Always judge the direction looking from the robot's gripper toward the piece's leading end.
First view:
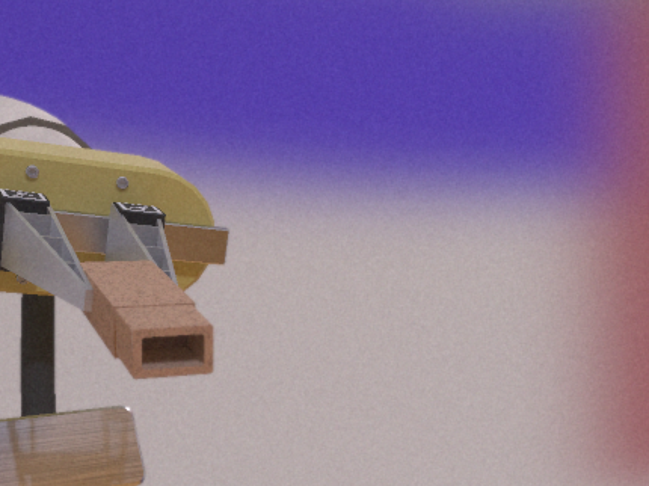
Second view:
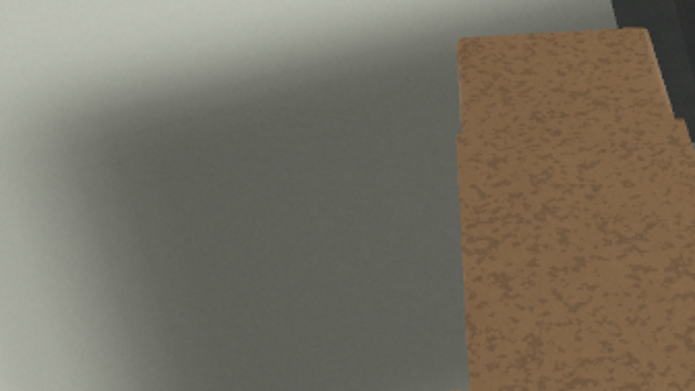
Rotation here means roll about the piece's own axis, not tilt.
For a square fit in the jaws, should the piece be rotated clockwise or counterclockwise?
Counterclockwise
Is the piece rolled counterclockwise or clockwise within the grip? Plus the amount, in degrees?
7° clockwise
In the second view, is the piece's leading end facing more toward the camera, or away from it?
Away
